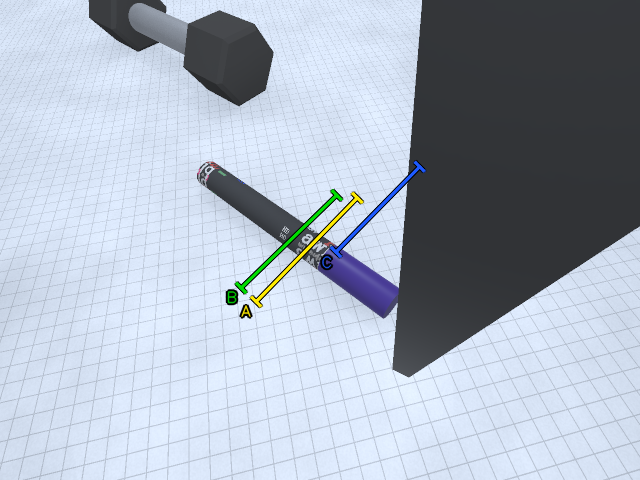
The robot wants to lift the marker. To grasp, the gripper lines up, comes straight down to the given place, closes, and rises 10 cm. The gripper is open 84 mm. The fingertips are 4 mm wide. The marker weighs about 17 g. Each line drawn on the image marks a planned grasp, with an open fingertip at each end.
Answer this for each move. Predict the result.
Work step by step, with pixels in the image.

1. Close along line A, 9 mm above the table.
Open fingertips: (256, 301) and (357, 197)
Way in: clear.
The fingers overlap it by 7 mm from their tips.
Width at the pads: 15 mm
Once gripped, the pads press on it about 15° from head-on.
Weight: about 17 g
Center of mass: (287, 229), 18 mm horizontally from the middle of where it's gripped
The pads can hold that.
Answer: It's held firmly, and lifts cleanly.
